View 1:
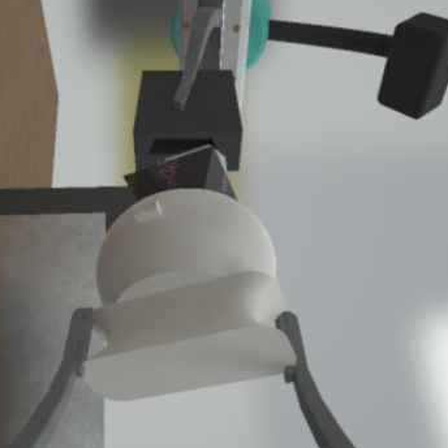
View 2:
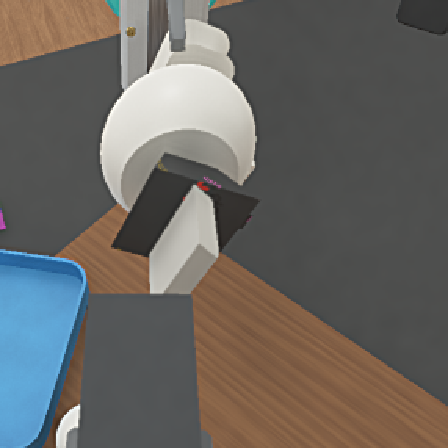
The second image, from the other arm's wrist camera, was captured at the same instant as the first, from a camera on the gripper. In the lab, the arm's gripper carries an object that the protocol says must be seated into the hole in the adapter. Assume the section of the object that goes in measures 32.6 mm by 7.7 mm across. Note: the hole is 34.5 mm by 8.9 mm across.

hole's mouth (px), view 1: (183, 146)
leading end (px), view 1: (184, 160)
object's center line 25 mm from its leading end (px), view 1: (184, 199)
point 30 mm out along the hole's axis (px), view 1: (183, 186)
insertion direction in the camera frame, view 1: [0.05, -0.64, 0.77]
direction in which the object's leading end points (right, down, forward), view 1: [0.05, -0.65, 0.76]
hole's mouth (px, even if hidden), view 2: (153, 355)
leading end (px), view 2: (185, 281)
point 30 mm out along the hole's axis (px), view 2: (152, 268)
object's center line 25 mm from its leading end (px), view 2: (181, 219)
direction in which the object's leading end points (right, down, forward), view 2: [-0.04, 0.78, -0.62]
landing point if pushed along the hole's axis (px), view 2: (189, 355)
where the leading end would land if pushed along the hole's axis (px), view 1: (184, 129)
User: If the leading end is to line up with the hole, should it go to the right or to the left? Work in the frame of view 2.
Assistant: left
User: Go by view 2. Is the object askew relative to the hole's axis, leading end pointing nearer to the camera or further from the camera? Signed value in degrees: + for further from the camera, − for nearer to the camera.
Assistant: 0.0
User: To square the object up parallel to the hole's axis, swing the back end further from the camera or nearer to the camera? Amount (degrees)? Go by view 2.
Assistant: 0.0°
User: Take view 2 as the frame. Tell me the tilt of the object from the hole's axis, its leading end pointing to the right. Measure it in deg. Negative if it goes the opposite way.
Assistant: 0.7
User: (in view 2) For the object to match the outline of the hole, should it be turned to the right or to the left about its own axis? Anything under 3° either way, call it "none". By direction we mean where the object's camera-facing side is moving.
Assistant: left
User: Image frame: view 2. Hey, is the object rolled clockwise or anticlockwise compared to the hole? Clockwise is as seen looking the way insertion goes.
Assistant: anticlockwise
